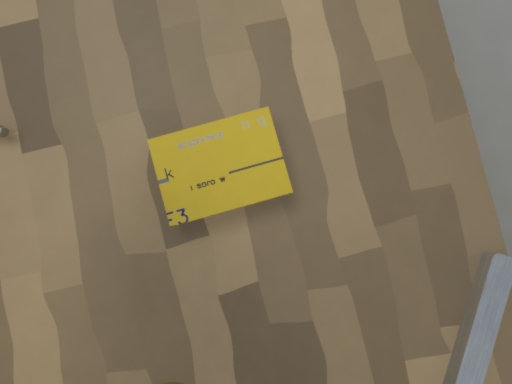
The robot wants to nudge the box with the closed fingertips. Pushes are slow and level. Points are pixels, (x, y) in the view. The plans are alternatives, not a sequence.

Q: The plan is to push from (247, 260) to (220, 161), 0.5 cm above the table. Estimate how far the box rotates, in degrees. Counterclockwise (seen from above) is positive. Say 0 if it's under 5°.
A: 0

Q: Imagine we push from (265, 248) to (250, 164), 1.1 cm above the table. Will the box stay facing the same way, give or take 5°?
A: No

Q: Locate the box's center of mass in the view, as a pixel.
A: (221, 167)
